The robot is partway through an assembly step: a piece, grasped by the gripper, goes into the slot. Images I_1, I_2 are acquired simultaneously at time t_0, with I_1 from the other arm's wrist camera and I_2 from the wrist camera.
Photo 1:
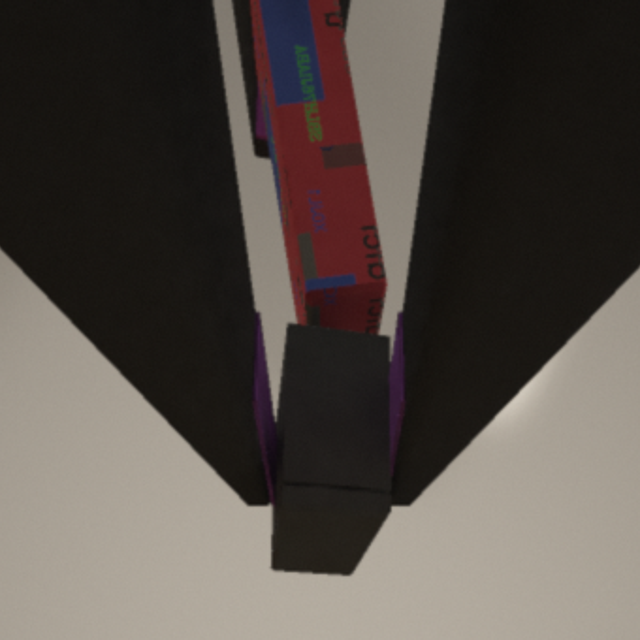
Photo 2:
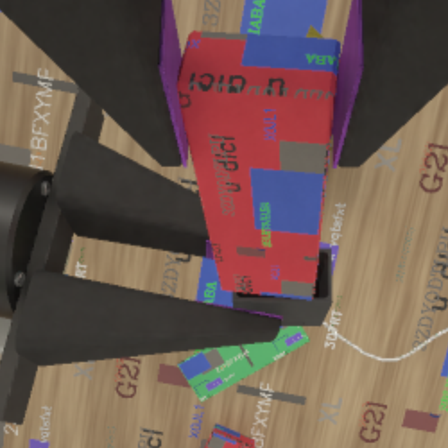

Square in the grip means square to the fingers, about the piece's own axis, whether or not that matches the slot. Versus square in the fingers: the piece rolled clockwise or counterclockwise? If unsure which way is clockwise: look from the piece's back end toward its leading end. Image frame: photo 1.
clockwise

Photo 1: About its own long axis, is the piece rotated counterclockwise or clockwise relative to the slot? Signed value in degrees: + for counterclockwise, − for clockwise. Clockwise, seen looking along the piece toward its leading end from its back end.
-8

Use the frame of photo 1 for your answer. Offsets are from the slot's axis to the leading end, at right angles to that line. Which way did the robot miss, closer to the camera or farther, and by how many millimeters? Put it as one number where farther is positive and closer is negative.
-4.0 mm

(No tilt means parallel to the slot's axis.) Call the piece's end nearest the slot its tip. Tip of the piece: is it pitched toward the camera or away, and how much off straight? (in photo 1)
Away, 4°

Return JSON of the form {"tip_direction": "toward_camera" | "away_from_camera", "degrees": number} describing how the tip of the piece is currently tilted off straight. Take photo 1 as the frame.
{"tip_direction": "away_from_camera", "degrees": 4}
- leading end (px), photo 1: (343, 344)
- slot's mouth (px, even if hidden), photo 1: (325, 386)
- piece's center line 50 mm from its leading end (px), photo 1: (307, 127)
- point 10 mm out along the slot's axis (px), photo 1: (326, 344)
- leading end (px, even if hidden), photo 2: (269, 275)
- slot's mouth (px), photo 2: (282, 274)
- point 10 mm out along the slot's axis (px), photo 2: (283, 264)
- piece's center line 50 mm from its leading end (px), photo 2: (264, 176)
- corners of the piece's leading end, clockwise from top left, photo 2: (231, 253), (314, 262), (310, 298), (224, 289)
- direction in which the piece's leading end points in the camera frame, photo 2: [0.06, 0.39, 0.92]
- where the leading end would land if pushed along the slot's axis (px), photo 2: (269, 282)
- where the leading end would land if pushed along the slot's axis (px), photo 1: (342, 374)

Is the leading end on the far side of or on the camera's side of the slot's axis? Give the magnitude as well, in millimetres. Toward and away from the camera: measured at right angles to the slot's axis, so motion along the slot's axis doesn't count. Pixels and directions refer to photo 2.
camera's side, 3.4 mm

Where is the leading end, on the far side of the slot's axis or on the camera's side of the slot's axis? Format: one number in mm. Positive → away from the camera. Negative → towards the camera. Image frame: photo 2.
-3.4

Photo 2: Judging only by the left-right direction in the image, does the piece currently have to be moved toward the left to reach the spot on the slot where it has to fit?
No

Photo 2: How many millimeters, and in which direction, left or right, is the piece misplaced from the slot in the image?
4.2 mm, left
